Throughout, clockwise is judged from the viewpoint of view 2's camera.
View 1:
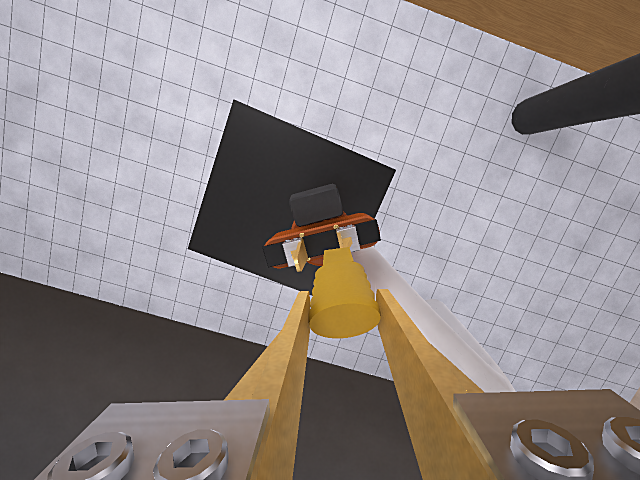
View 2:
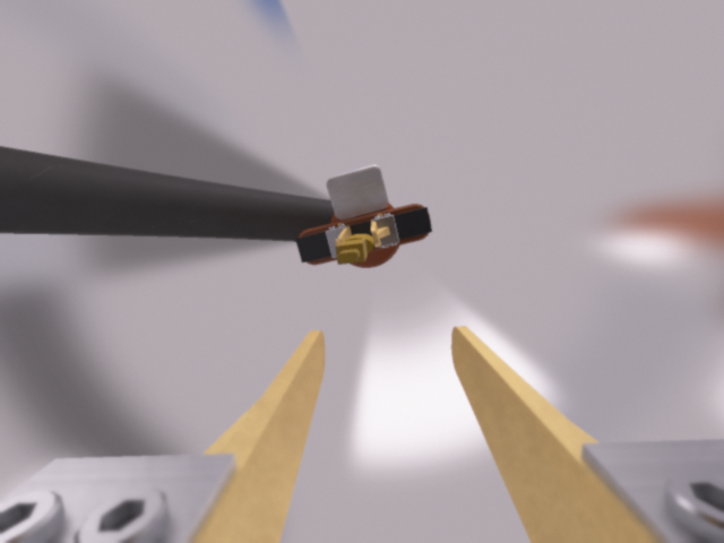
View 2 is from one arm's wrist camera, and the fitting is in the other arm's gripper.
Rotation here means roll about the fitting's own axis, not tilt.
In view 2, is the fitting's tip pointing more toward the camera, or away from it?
Toward
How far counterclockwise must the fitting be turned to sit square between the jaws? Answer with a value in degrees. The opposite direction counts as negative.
6
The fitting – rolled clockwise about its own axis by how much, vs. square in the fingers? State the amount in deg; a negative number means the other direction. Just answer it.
6
